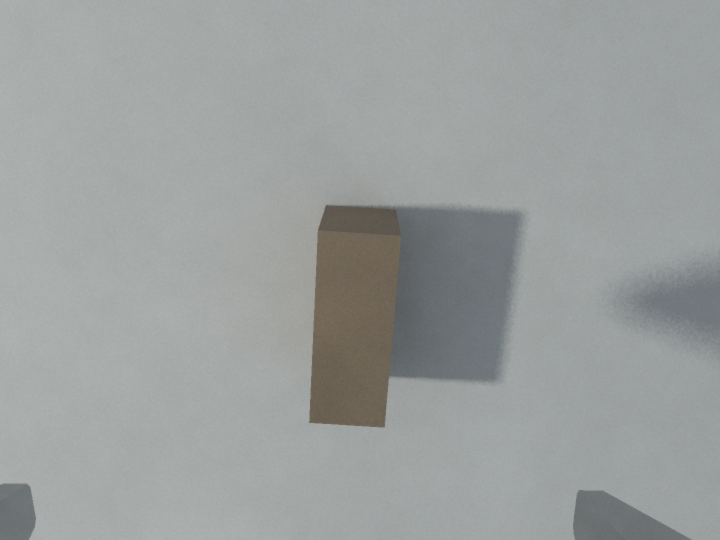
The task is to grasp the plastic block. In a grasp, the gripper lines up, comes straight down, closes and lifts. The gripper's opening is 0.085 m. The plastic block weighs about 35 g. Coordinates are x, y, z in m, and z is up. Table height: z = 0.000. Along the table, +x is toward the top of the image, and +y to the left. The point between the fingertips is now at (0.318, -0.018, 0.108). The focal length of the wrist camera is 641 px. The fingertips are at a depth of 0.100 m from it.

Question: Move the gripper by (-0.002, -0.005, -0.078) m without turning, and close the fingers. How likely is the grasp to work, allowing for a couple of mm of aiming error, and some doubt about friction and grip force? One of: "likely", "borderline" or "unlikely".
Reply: borderline
